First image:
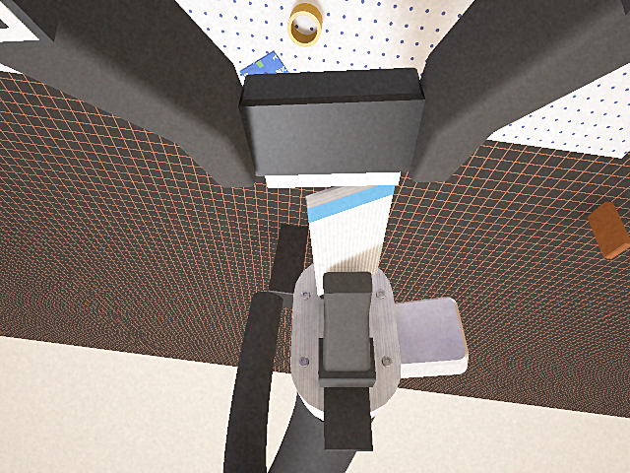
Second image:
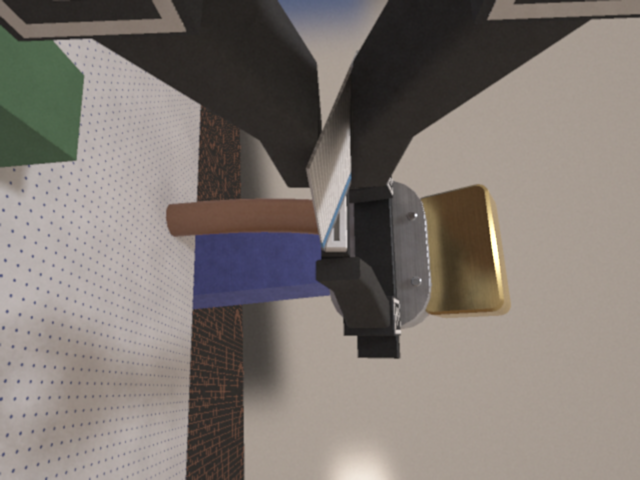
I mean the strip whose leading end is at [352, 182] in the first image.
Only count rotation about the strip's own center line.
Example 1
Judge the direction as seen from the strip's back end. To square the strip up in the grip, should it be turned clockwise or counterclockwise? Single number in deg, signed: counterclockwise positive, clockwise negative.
+21
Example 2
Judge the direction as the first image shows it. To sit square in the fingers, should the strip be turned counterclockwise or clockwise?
Clockwise
